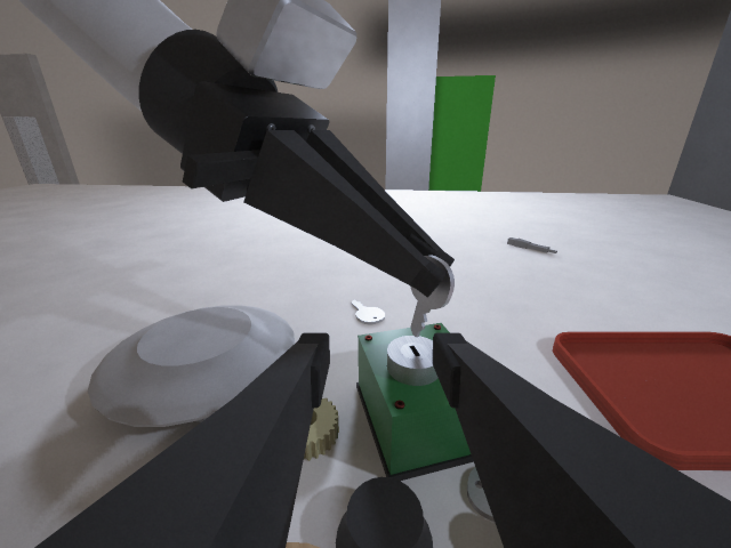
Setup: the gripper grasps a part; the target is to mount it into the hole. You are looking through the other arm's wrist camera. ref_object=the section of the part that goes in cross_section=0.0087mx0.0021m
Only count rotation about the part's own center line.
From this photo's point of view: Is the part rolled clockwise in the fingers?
yes

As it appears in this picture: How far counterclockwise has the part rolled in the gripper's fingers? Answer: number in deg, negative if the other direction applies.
-29.3
